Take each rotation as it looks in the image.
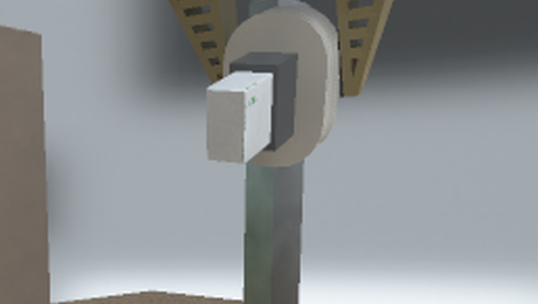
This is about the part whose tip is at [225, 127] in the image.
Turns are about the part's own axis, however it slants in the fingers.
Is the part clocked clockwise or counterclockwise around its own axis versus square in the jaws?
clockwise
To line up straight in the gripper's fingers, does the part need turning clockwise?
no
